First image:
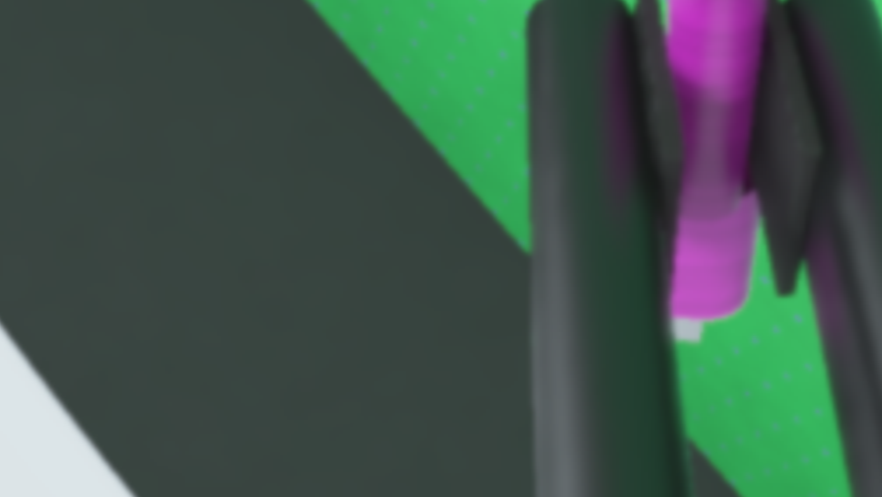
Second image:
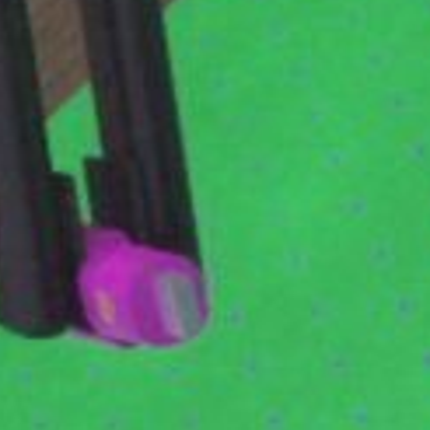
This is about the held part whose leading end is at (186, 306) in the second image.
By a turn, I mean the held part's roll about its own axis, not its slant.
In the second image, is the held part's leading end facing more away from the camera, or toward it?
toward

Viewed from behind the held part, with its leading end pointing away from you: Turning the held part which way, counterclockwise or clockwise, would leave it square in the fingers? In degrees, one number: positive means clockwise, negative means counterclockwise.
-6

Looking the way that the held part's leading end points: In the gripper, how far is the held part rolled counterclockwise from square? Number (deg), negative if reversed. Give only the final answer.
-6

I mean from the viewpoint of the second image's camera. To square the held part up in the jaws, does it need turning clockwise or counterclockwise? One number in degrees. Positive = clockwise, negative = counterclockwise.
6
